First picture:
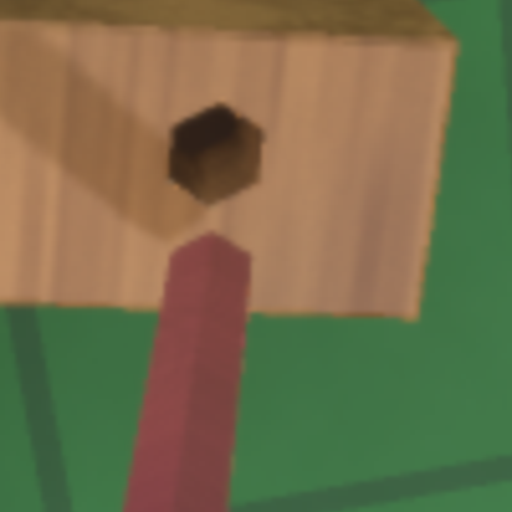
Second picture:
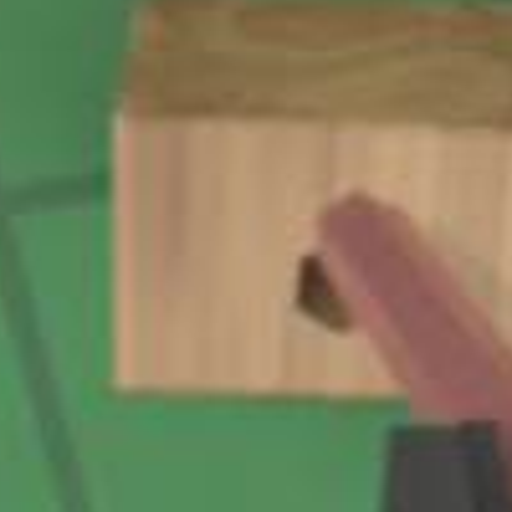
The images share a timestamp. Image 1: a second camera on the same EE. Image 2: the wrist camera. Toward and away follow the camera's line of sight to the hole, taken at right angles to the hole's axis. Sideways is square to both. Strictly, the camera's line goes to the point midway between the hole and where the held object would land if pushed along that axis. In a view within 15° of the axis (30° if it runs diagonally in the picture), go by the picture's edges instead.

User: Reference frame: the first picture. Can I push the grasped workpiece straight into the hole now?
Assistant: No. Swing the grasped workpiece's rear end 11 deg to the right, pivoting on its tip. Roll it 3 deg clockwise, as seen from its rear end. Move the grasped workpiece 0.0046 m to the right and 0.0070 m nearer to the camera. Then guide it straight in.
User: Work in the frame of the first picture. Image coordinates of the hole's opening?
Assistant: [215, 155]
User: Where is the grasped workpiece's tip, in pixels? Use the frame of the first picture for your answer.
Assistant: [210, 273]
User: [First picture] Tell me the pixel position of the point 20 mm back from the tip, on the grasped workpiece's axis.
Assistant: [196, 370]
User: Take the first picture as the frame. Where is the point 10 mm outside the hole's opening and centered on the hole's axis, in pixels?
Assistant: [231, 187]
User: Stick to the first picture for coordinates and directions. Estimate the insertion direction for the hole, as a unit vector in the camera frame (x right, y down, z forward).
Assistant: [-0.04, -0.45, 0.89]
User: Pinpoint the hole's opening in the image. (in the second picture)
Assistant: [344, 286]
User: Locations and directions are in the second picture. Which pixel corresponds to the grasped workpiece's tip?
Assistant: [358, 234]
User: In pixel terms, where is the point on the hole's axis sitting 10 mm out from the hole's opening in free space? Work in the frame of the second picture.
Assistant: [346, 330]
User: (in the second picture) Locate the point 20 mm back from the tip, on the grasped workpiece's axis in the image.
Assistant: [411, 307]
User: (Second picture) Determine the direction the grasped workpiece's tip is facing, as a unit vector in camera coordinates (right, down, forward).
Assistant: [-0.22, -0.37, 0.90]
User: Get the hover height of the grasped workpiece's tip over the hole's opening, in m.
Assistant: 0.0085
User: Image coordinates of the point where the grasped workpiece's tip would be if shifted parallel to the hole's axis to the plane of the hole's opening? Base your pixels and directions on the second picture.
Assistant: [356, 200]
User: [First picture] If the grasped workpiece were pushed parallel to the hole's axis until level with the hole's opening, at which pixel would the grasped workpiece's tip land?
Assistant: [198, 243]
